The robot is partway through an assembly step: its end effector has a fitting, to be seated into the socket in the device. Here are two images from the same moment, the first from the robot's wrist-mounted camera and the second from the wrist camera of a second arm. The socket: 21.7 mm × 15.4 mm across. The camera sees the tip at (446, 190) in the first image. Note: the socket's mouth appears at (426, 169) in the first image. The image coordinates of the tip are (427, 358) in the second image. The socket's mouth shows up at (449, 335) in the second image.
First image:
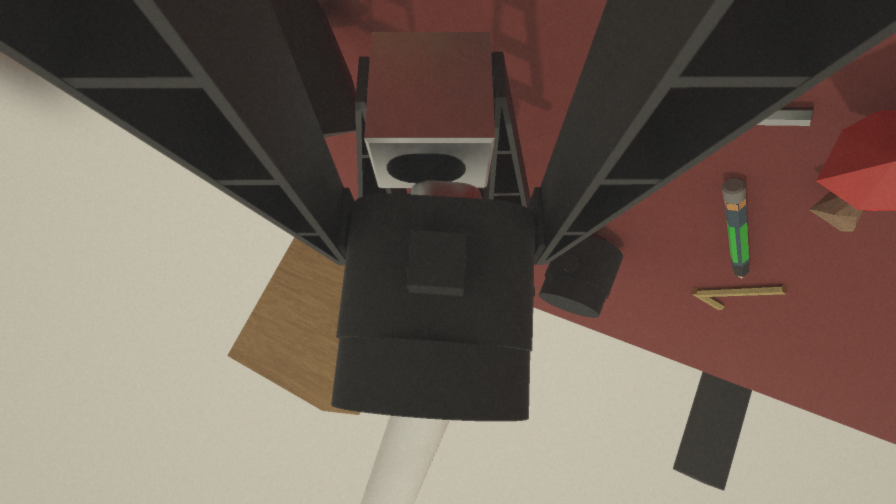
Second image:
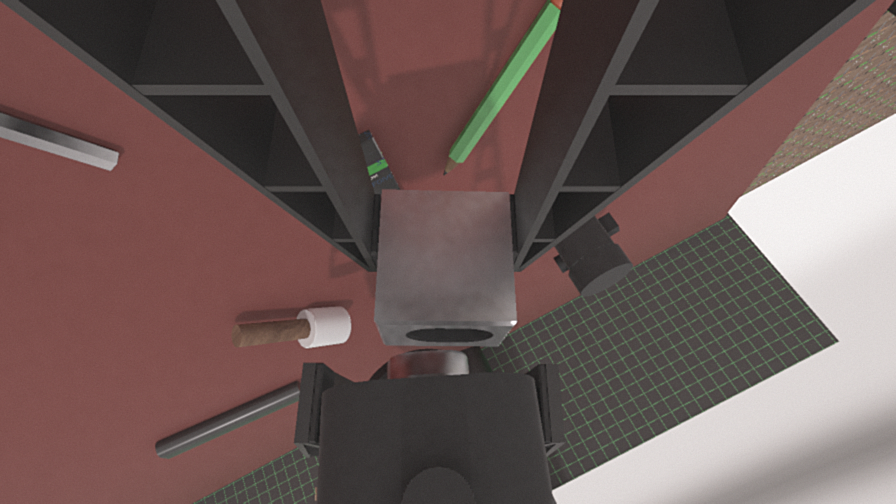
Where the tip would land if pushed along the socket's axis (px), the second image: (427, 334)

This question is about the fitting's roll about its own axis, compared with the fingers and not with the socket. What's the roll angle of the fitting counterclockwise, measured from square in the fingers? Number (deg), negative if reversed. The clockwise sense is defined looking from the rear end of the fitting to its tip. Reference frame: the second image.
0

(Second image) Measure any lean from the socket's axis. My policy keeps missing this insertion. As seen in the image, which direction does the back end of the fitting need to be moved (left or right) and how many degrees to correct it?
Left, 4 degrees

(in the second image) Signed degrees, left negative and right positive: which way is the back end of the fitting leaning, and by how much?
+4°
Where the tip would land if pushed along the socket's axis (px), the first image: (445, 171)

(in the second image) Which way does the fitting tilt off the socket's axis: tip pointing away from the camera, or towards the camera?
Away
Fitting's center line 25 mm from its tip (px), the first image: (439, 274)
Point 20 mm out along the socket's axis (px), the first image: (425, 232)
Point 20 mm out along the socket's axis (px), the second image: (449, 415)

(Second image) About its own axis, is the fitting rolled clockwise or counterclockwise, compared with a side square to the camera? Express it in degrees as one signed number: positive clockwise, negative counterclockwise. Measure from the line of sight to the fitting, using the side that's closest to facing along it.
1

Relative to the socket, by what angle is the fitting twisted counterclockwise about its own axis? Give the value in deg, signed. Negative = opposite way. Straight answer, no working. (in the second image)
0

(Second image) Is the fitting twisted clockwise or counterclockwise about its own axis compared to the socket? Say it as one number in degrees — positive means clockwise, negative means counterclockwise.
0
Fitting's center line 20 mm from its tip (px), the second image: (432, 442)

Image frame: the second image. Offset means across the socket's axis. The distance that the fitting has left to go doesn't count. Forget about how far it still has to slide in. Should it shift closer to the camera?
No

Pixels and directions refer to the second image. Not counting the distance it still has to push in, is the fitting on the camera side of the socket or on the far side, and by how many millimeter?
On the camera side, 1.6 mm.
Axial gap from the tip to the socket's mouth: 6.2 mm

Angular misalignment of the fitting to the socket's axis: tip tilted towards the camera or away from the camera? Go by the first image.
Towards

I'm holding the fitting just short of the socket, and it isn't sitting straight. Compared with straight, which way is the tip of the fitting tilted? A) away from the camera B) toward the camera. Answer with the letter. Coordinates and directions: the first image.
B

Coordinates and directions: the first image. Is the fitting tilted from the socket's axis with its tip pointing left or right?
Right
